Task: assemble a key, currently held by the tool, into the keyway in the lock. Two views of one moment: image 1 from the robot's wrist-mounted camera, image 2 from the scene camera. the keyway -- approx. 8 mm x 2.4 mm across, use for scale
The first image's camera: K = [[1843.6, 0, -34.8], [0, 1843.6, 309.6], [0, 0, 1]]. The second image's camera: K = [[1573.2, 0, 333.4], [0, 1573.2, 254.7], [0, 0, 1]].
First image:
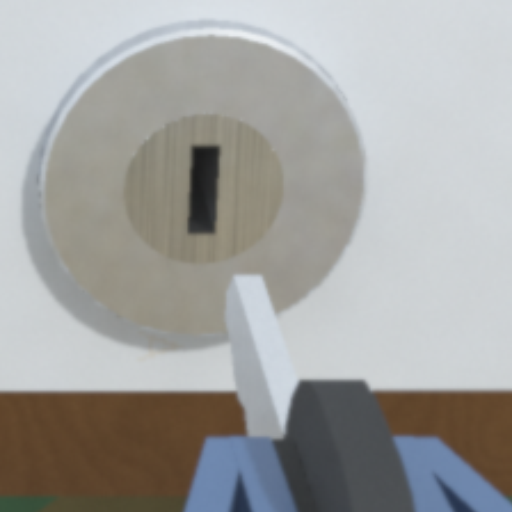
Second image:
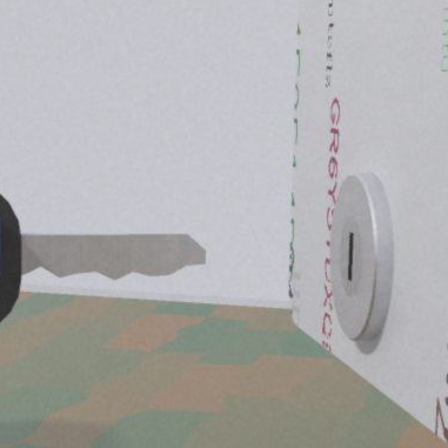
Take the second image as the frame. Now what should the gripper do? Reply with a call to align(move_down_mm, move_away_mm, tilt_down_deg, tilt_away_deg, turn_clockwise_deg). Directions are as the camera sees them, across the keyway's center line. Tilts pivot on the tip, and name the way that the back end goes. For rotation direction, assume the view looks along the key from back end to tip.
align(0.1, -0.1, 0, 0, 0)
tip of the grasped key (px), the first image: x=239, y=306
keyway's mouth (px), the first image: x=203, y=189
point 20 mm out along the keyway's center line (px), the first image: x=232, y=283
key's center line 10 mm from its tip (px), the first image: x=258, y=367
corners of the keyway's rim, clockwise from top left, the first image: x=191, y=144, x=220, y=144, x=215, y=233, x=187, y=234
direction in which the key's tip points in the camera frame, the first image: [0.01, -0.41, 0.91]
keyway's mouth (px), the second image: x=351, y=256
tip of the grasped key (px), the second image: x=204, y=256
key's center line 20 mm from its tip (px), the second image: x=78, y=257
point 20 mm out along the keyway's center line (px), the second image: x=231, y=256
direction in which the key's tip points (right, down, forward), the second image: [0.97, -0.01, 0.26]
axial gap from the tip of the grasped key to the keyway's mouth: 24.2 mm
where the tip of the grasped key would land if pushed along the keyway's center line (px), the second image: x=350, y=256
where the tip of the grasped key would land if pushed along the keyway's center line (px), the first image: x=202, y=189
